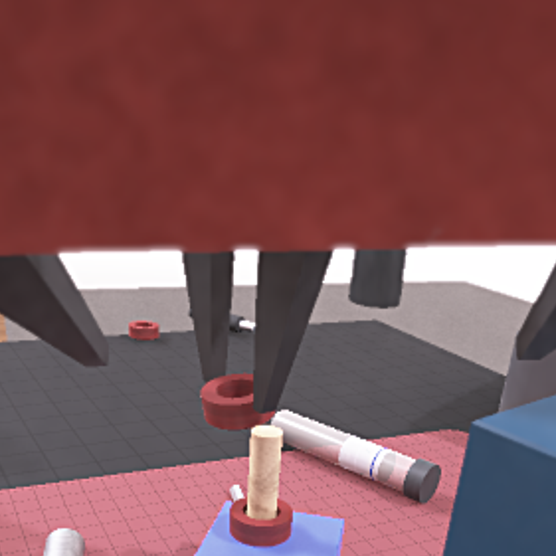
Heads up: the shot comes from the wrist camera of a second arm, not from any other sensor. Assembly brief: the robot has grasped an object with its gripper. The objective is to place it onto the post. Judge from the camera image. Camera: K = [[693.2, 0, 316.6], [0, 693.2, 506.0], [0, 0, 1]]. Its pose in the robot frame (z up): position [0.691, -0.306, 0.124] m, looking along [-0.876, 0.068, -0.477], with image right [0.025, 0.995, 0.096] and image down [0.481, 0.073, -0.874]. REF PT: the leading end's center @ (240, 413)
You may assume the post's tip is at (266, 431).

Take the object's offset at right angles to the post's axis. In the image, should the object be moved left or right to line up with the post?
Right
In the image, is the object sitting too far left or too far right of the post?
Left
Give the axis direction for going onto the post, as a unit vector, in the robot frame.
[0.00, 0.00, -1.00]
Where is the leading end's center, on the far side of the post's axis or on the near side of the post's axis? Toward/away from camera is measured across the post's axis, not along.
near side
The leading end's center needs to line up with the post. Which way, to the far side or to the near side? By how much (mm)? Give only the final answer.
6.8 mm to the far side
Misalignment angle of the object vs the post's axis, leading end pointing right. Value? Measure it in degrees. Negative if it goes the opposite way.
8.9
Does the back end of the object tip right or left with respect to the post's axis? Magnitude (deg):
8.9° left
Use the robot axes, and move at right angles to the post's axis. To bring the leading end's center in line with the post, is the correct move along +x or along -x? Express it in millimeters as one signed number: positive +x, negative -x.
-7.0
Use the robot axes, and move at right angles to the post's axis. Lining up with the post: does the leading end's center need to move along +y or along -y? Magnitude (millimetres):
7.0 mm +y
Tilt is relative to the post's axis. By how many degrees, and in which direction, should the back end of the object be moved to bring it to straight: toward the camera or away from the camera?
5.7°, away from the camera
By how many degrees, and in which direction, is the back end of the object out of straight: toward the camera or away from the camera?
5.7°, toward the camera
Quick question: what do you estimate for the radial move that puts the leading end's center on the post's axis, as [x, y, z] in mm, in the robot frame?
[-7.0, 7.0, 0.0]
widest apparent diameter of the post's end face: 31 px
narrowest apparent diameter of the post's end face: 12 px
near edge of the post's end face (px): (266, 437)
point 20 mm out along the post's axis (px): (271, 359)
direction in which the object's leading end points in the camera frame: [0.05, 0.82, 0.57]
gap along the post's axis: 7.3 mm
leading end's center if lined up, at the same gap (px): (268, 406)
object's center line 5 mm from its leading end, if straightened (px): (241, 395)
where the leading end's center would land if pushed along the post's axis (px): (239, 439)
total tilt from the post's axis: 10.6°
